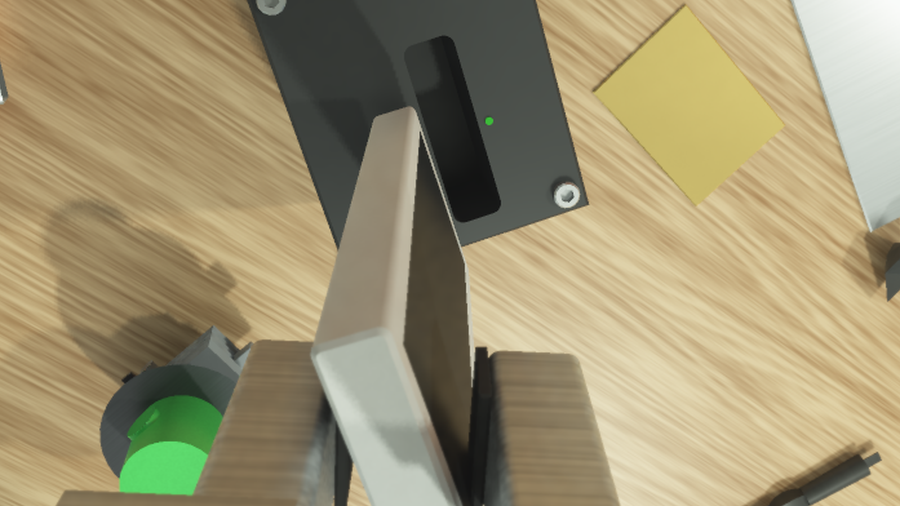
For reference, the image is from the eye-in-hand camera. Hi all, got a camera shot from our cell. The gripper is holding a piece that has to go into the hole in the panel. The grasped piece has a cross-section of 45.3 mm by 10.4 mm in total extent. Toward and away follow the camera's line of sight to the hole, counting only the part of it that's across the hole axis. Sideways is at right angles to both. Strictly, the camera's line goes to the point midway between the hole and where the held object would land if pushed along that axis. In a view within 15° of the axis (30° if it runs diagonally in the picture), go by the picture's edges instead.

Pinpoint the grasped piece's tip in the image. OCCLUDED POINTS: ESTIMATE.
(422, 197)

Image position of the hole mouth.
(453, 132)

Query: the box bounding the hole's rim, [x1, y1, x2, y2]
[400, 32, 503, 225]

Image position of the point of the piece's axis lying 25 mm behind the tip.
(420, 234)

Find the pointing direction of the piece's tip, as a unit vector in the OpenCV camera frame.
[-0.01, -0.33, 0.94]

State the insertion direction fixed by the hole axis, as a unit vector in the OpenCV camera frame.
[-0.14, -0.30, 0.94]

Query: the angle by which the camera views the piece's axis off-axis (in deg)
18.7

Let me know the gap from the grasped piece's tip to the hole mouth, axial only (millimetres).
11

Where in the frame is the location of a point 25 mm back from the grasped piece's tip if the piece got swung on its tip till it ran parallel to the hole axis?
(435, 231)

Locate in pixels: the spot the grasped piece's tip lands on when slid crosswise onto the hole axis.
(460, 142)

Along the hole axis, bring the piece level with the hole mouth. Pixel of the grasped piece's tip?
(417, 184)

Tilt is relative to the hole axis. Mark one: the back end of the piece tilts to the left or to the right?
left

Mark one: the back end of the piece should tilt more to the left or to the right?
right

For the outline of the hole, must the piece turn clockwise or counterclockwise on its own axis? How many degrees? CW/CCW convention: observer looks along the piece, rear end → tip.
0.9° clockwise

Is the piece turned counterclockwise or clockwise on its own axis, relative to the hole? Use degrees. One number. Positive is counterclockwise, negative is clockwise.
+0.9

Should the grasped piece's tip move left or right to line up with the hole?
right

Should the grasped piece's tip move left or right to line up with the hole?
right

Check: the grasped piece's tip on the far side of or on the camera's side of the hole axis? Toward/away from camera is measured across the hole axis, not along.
far side

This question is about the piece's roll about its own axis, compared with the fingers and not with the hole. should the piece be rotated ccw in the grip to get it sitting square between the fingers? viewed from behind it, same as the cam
no

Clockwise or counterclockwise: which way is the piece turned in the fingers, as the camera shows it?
counterclockwise

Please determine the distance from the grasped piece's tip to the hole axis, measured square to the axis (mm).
16
